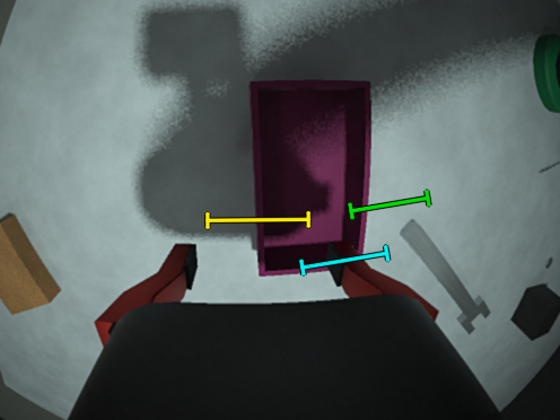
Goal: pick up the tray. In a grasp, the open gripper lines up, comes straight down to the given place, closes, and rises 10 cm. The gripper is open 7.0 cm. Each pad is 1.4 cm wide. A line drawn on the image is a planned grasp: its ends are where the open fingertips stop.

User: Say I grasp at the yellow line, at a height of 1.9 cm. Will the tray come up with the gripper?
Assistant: Yes.
